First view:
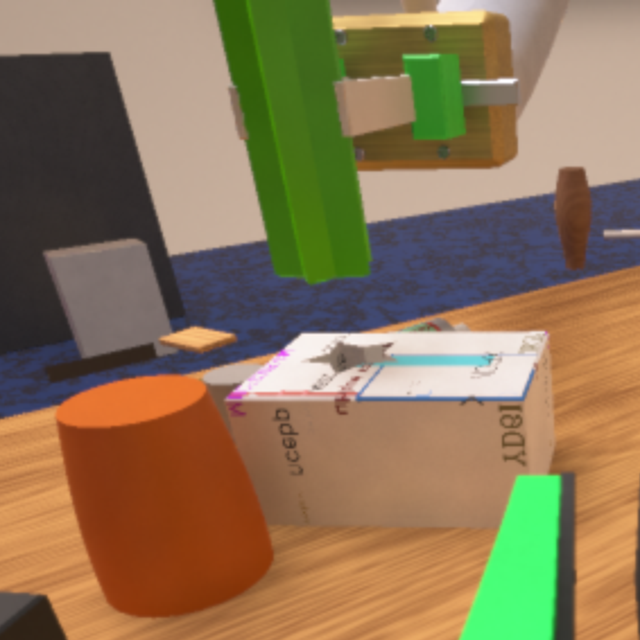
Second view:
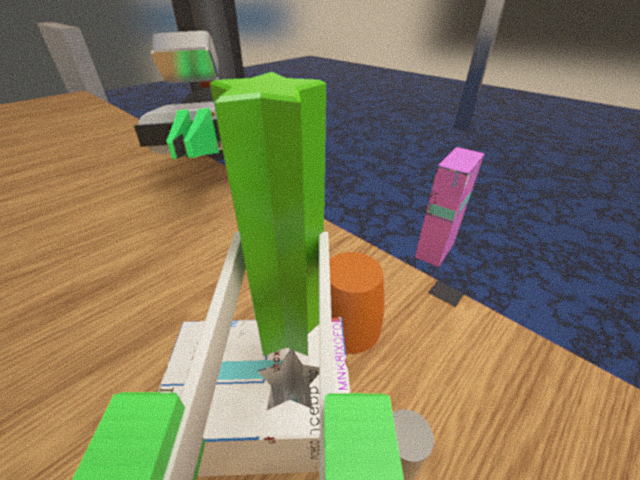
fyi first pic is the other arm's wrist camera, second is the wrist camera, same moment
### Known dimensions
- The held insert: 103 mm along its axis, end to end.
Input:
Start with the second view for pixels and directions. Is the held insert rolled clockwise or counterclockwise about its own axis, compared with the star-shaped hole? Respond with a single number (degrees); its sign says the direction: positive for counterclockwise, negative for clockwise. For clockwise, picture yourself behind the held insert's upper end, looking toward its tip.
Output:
-2
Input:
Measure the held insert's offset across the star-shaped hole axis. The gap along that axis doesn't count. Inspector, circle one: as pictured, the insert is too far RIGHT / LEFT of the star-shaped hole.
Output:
Right
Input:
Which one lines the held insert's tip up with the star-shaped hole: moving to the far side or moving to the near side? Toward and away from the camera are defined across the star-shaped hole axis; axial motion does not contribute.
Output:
Near side
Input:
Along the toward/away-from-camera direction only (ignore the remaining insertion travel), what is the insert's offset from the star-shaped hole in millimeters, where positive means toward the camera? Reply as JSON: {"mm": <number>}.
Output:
{"mm": -6.9}
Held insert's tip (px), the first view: (329, 273)
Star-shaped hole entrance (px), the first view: (354, 355)
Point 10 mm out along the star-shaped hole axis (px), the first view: (348, 326)
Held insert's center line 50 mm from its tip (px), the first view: (294, 92)
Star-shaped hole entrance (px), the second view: (290, 379)
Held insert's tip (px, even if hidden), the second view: (288, 331)
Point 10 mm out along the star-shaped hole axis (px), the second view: (289, 368)
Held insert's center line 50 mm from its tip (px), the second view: (280, 246)
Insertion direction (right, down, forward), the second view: [0.00, 0.78, 0.62]
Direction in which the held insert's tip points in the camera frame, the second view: [0.00, 0.78, 0.62]
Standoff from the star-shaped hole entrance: 29.3 mm
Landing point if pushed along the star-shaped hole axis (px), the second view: (291, 366)
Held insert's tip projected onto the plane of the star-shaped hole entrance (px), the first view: (346, 362)
